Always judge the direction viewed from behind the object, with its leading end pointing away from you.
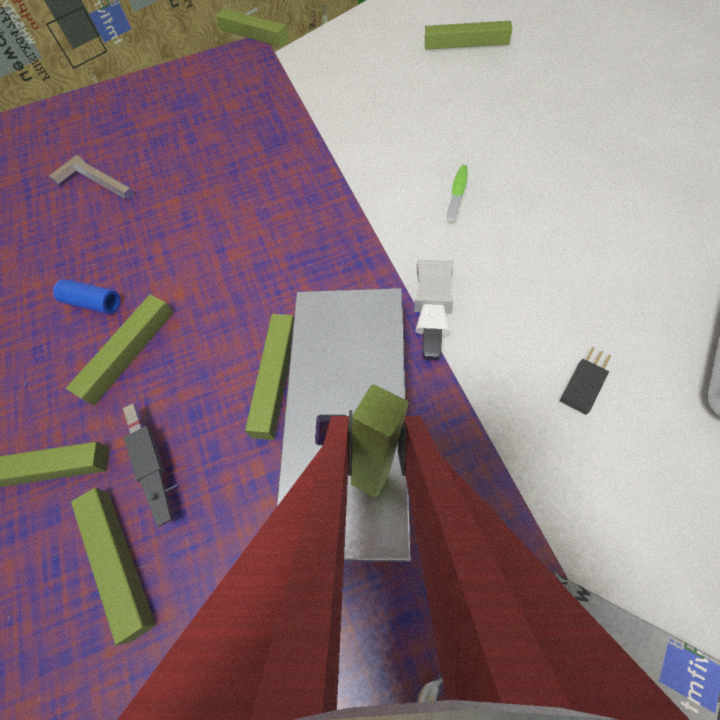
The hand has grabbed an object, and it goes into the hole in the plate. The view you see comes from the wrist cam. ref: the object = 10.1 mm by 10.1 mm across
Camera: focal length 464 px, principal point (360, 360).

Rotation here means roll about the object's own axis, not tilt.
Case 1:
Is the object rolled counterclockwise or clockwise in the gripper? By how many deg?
Clockwise, 29°
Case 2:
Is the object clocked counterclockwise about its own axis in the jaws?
No
